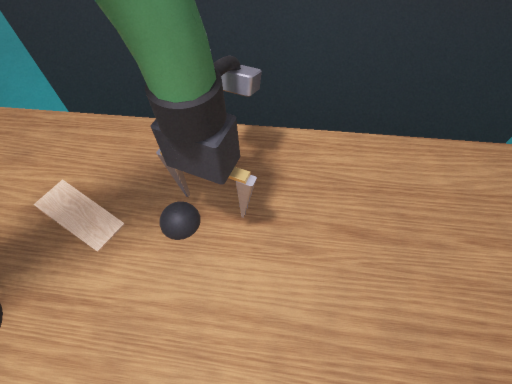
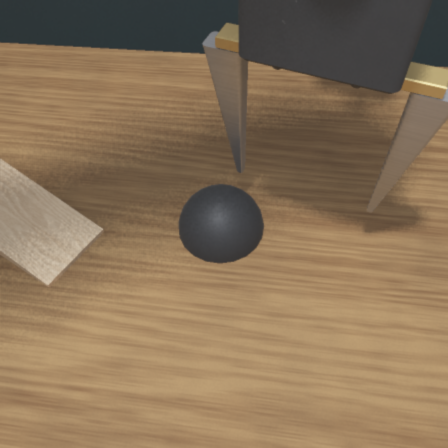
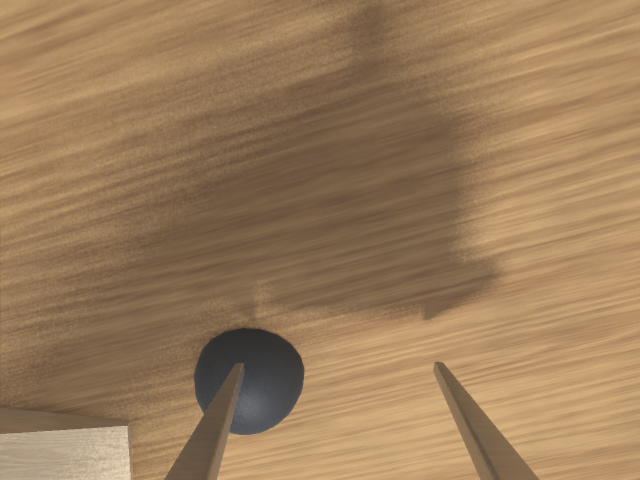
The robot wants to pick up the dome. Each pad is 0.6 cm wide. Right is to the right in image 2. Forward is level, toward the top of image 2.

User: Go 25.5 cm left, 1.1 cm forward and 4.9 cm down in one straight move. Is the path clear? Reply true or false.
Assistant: false
